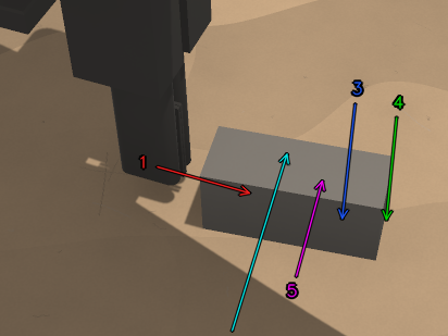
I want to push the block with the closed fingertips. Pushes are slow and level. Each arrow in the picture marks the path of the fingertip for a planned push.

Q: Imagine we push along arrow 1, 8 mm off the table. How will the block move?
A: It slides along with almost no turn.
